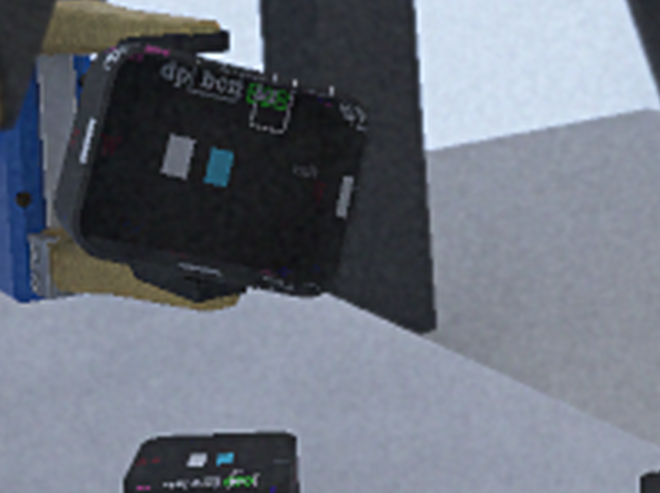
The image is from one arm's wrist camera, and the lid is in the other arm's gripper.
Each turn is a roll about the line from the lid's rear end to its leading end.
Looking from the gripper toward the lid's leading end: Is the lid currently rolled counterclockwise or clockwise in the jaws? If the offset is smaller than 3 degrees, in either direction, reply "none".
counterclockwise
